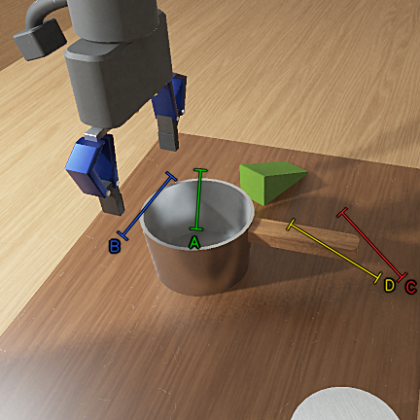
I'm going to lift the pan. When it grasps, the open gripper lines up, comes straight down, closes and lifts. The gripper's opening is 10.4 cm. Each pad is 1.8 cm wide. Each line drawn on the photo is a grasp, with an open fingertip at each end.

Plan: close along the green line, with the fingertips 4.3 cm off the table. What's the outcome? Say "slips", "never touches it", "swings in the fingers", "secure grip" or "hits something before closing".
secure grip
